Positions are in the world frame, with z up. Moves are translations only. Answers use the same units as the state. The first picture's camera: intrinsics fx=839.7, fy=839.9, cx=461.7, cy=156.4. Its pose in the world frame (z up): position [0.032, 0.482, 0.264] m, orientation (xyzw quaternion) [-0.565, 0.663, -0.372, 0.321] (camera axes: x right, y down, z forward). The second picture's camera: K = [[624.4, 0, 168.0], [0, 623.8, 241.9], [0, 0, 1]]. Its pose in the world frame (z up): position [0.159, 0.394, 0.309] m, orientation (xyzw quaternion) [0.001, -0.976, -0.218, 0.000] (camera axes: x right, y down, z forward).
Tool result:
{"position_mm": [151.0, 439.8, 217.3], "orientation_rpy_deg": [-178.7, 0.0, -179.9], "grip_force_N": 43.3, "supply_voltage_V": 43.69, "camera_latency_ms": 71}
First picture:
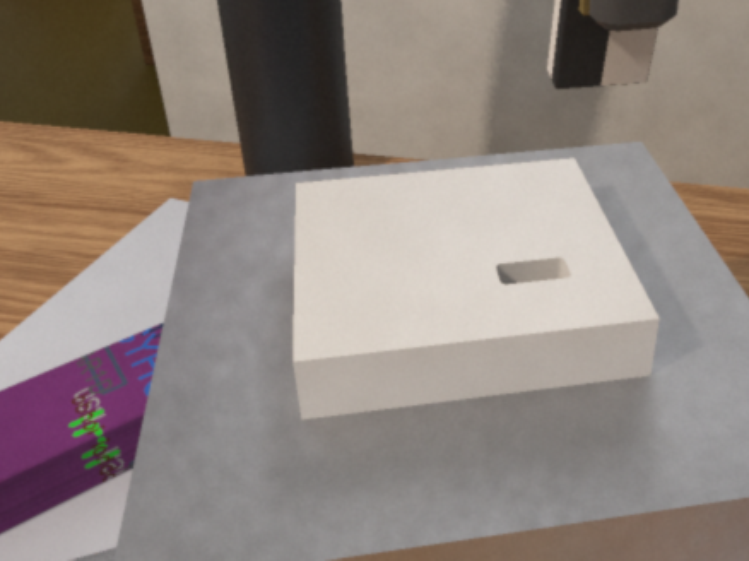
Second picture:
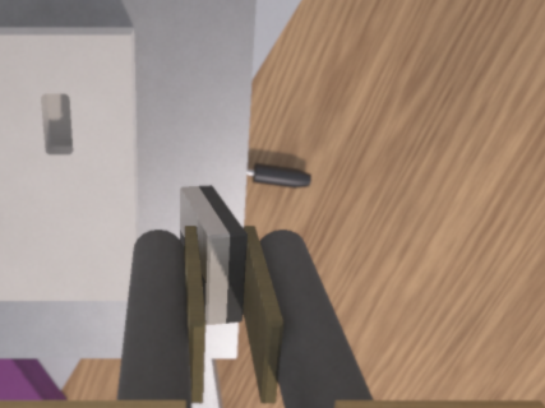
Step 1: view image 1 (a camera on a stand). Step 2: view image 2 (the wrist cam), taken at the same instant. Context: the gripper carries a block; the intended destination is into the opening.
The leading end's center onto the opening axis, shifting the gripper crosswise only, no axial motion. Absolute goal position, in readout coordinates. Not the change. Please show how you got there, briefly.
Now at [151.0, 439.8, 217.3]
Move by [37.0, -0.5, 0.0]
x: 151.0 + 37.0 = 188.0
y: 439.8 - 0.5 = 439.3
z: 217.3 + 0.0 = 217.3
So: [188.0, 439.3, 217.3]
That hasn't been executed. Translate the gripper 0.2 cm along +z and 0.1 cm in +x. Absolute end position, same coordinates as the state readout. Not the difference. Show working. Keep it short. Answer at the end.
Now at [151.0, 439.8, 217.3]
Move by [1.0, 0.0, 2.0]
x: 151.0 + 1.0 = 152.0
y: 439.8 + 0.0 = 439.8
z: 217.3 + 2.0 = 219.3
So: [152.0, 439.8, 219.3]
